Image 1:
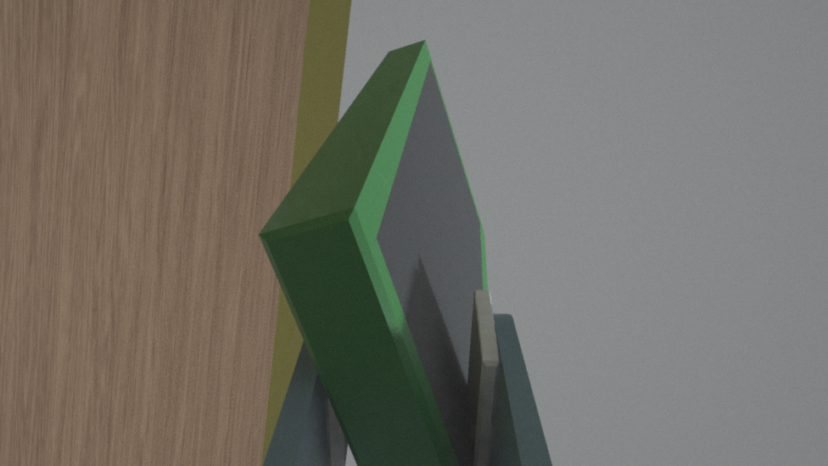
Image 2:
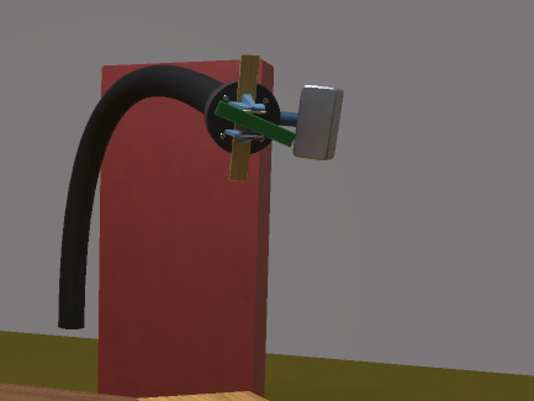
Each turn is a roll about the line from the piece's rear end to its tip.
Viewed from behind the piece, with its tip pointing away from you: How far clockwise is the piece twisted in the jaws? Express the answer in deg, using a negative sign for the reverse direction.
-19

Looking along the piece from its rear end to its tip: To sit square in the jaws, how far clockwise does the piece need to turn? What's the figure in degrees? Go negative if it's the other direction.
19

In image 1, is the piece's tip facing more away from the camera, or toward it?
away

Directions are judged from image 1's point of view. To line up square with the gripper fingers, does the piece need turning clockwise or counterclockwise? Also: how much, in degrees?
clockwise, 19°

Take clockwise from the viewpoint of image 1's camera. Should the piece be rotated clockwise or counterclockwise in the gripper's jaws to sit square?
clockwise
